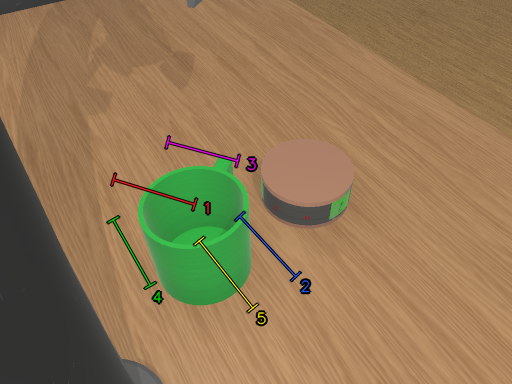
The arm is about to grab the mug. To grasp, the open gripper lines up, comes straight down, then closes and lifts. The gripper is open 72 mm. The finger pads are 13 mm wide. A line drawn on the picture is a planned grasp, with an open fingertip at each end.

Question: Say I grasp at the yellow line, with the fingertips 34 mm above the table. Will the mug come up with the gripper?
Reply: Yes.
